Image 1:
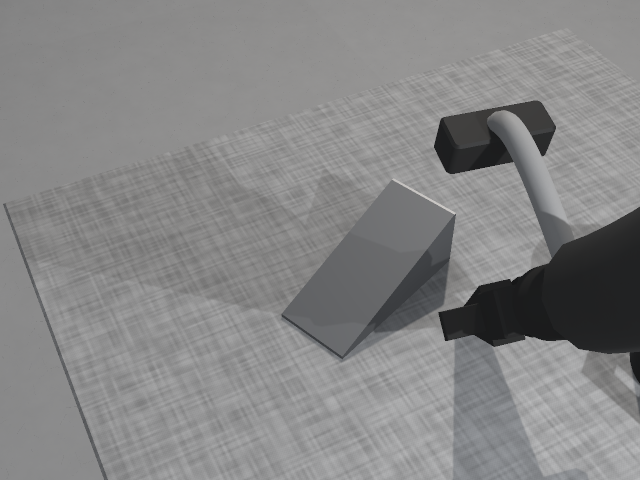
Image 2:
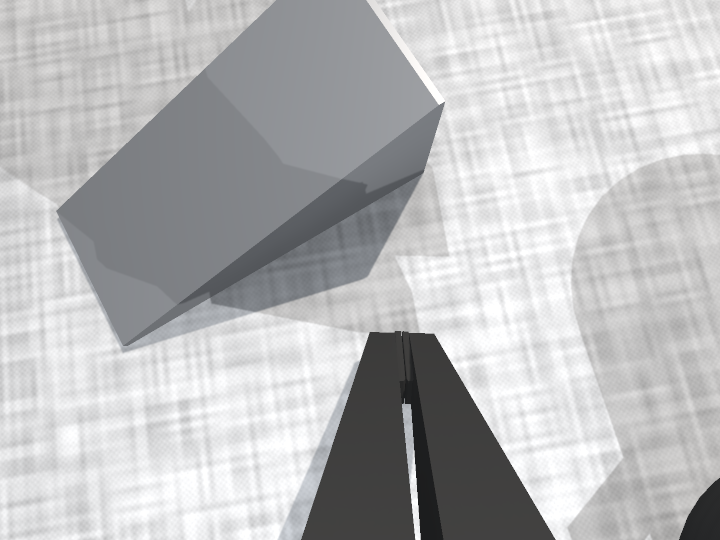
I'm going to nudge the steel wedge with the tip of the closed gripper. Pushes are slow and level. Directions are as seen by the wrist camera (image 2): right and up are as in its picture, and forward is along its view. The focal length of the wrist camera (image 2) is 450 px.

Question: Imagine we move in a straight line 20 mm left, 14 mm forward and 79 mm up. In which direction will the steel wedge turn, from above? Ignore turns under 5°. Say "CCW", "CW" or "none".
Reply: CCW

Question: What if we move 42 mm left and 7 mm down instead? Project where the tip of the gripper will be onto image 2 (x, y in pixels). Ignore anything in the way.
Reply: (271, 362)

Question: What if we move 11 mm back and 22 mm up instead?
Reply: (404, 274)

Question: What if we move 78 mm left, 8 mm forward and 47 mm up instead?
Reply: (169, 198)
